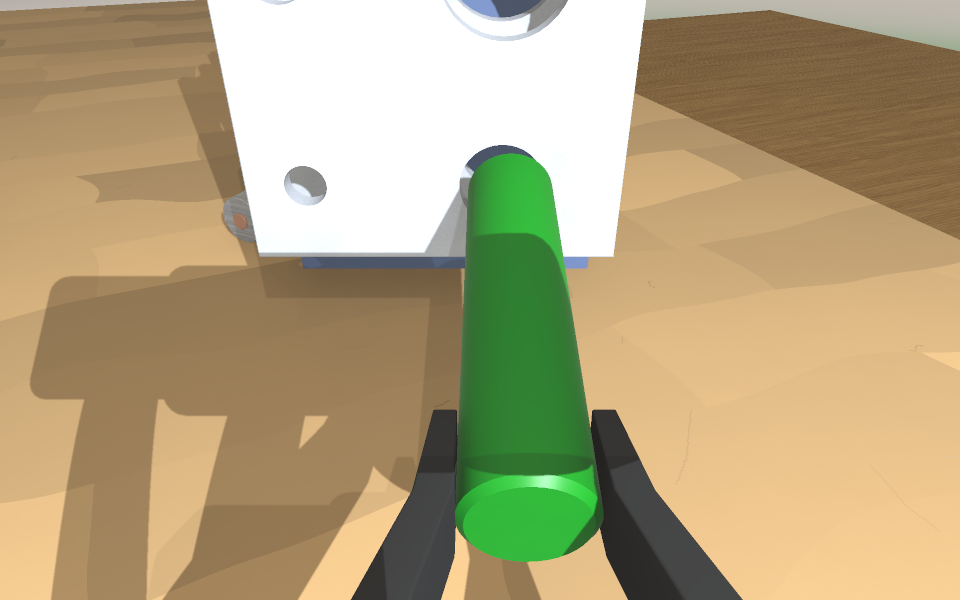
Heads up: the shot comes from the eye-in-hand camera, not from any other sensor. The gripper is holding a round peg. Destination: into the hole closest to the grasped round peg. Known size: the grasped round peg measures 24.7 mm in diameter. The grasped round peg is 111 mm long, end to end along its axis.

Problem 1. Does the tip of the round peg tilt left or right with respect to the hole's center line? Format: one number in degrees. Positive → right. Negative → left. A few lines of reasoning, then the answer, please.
Tip at [509, 189]
50 mm back along its center line: [515, 295]
If it were straight, that would be at [519, 275]
The difference has a component of 4.9 px left
At about 4.29 px/mm, that's 4.9 / 4.29 = 1.1 mm
Its tail end leans asin(1.1 / 50) = 1° that way, so its tip points right
Final answer: 1
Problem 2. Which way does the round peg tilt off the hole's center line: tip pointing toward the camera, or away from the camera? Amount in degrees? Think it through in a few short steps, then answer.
If it were straight, the round peg would be seen about 23° from end-on
It's seen about 29° from end-on
Its tail end leans 29 - 23 = 6° away from the camera, so its tip points toward the camera
Final answer: Toward, 6°
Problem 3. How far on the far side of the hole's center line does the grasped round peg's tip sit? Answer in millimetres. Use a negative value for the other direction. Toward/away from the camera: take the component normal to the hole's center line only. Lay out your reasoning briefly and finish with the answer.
Tip at [509, 189], hole at [501, 186]
Gap along the axis ≈ 4.8 mm
Pushed straight in, it lands at [509, 183]
Its miss has a component of 1.8 px toward the camera
Scale that way ≈ 3.11 px/mm
Offset = 1.8 / 3.11 = 0.6 mm
Final answer: -0.6
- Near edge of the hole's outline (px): [497, 145]
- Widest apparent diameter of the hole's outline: 85 px
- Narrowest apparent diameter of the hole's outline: 79 px
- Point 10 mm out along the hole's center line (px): [502, 199]
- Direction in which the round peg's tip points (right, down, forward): [0.01, -0.63, 0.77]
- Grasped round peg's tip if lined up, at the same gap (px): [502, 192]
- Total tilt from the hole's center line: 6°
